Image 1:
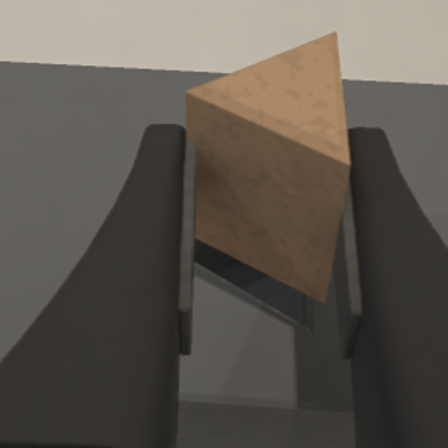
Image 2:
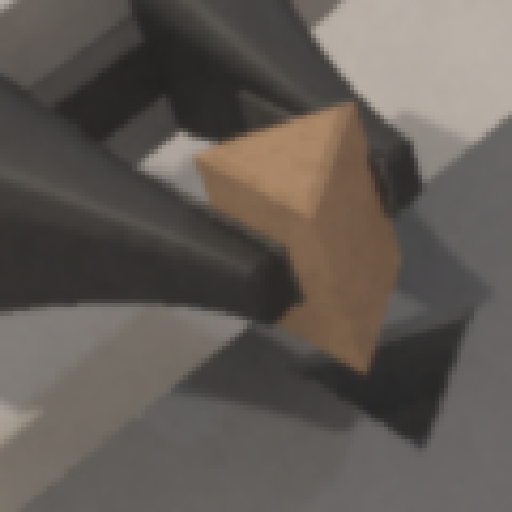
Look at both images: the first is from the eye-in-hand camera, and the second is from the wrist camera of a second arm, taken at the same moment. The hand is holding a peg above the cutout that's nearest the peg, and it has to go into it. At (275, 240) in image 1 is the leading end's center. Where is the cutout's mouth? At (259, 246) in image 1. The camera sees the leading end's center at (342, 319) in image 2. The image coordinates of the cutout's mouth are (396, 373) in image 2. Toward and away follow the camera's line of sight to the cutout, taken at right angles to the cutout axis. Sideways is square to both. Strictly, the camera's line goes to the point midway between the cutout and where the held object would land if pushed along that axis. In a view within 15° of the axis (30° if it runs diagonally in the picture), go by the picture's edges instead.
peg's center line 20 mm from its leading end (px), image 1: (284, 148)
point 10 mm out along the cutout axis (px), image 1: (262, 207)
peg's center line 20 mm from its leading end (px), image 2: (306, 215)
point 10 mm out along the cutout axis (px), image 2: (380, 325)
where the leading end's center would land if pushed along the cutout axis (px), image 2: (358, 366)
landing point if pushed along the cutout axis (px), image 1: (272, 278)

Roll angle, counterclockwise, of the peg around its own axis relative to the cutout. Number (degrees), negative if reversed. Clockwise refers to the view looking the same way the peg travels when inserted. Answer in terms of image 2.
3

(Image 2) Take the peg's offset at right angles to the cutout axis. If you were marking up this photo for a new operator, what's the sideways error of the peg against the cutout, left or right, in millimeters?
Left, 5 mm

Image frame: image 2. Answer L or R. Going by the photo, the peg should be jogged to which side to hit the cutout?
R

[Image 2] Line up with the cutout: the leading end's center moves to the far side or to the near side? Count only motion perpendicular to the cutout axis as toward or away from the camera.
near side
